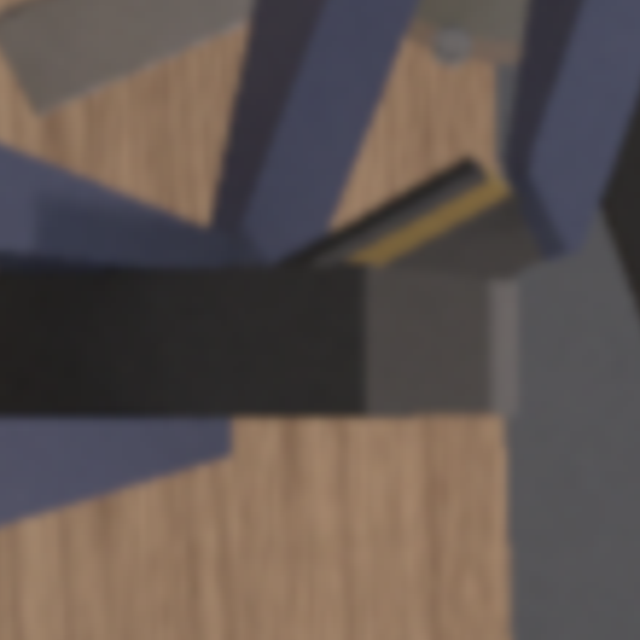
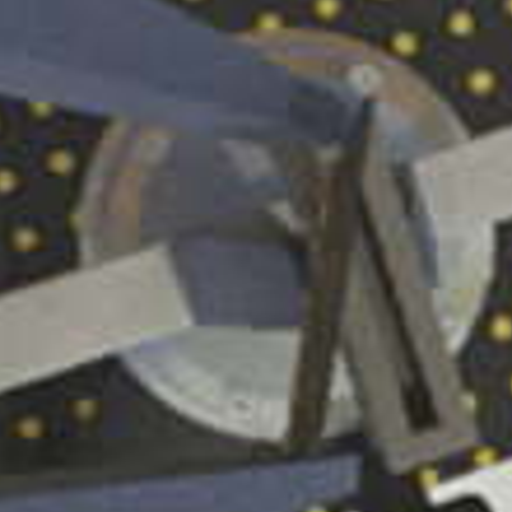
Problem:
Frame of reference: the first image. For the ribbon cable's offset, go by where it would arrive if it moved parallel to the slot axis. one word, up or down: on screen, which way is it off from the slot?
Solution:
up
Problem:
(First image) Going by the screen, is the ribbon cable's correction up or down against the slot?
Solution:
The correction is down on the screen.
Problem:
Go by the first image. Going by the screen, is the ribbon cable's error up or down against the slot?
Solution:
The error is up on the screen.
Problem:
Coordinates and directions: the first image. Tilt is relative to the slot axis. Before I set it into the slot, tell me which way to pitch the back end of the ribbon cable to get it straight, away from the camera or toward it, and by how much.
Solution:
Toward the camera by 7.8°
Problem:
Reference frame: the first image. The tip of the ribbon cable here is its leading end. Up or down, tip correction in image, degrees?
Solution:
Down 4.3°
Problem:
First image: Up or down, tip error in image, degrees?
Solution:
Up 4.3°
